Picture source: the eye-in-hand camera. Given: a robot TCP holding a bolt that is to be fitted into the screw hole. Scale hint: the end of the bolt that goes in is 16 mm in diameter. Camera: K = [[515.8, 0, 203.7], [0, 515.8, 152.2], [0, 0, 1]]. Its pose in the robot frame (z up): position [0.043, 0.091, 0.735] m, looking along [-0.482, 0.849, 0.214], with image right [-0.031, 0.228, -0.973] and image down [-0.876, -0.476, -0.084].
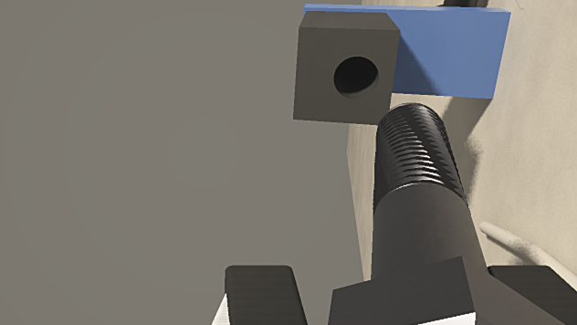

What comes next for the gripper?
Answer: Tilt the bolt's tail end 5° right, pivoting on its tip. Shift the bolt 10.2 mm left and 2.5 mm toward the bottom of the picture. Then guide it straight in.
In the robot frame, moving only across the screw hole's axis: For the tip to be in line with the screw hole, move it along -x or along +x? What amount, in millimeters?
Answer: -x, 2.5 mm
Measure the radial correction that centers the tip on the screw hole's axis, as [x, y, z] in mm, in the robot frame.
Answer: [-2.5, -0.3, 10.2]
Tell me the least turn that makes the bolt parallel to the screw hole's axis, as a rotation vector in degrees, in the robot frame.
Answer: [5, 1, 1]
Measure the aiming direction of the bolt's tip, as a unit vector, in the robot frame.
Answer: [-0.11, 0.99, -0.08]
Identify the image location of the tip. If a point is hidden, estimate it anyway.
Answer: (409, 131)
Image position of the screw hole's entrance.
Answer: (356, 78)
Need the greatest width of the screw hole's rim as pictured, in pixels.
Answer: 46 px
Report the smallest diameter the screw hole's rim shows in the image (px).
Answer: 42 px
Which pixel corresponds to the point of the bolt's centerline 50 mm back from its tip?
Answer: (422, 233)
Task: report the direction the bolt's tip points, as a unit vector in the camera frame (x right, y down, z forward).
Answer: [0.31, -0.37, 0.88]
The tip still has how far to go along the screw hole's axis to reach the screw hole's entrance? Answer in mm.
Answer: Unclear from nearly end-on: about 57 to 78 mm. A side view would help.
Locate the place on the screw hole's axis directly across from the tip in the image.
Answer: (365, 138)
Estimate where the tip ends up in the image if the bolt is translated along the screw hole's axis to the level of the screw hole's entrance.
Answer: (385, 72)
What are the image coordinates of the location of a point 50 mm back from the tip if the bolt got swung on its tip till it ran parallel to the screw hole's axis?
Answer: (450, 230)
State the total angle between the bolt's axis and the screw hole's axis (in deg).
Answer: 5°
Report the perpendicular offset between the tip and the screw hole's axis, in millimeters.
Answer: 10.5 mm
